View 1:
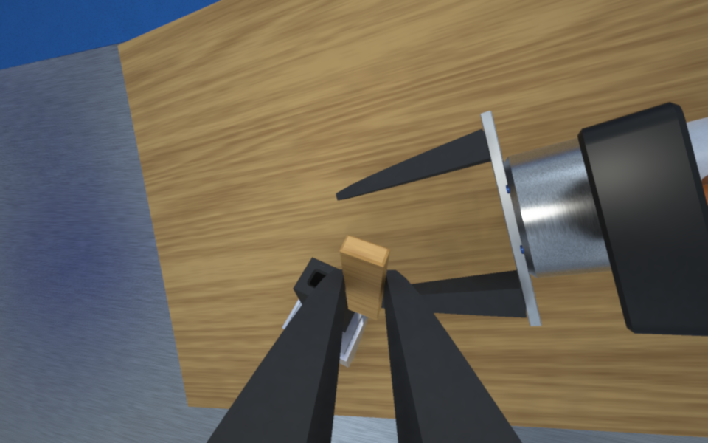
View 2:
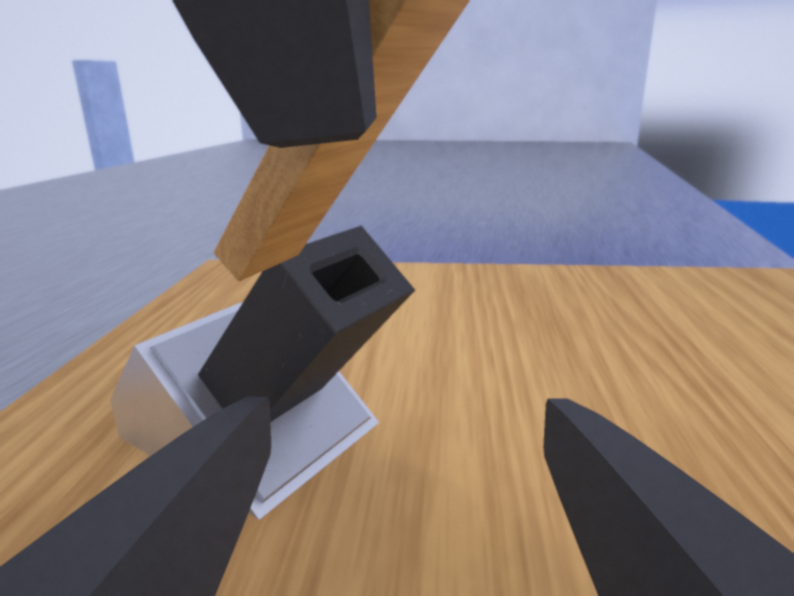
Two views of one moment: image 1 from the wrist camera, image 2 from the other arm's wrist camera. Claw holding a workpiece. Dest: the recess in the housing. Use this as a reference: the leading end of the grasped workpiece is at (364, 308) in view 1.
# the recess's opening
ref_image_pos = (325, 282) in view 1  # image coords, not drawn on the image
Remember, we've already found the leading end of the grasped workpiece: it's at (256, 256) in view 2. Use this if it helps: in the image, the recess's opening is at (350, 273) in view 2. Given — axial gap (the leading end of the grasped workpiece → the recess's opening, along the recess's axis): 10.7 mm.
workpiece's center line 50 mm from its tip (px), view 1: (364, 275)
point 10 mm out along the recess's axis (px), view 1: (323, 276)
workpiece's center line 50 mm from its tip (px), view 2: (387, 37)
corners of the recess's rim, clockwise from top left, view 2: (313, 269), (361, 249), (384, 276), (337, 299)
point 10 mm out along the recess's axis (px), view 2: (370, 248)
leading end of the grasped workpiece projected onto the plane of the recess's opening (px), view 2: (237, 287)
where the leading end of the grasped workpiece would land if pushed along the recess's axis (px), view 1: (364, 314)
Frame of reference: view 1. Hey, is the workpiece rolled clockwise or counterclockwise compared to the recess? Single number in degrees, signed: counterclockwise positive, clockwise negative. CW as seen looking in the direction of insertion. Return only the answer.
4
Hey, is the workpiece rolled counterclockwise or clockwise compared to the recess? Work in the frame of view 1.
counterclockwise
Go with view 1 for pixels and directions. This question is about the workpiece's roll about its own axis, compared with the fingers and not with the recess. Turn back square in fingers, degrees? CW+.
-21°
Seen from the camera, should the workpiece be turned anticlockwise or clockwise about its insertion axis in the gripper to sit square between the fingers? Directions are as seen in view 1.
Anticlockwise
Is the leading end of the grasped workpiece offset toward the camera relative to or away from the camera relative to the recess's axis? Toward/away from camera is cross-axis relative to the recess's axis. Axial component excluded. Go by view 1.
toward
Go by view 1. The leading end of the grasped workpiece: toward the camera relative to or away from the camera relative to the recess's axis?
toward
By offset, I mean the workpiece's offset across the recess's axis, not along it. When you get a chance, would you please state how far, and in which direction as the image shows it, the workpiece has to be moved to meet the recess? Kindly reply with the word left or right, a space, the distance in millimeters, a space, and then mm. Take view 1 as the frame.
left 20.4 mm
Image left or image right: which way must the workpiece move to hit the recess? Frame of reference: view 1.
Image left
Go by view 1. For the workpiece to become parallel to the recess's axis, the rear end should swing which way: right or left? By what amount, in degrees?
0°
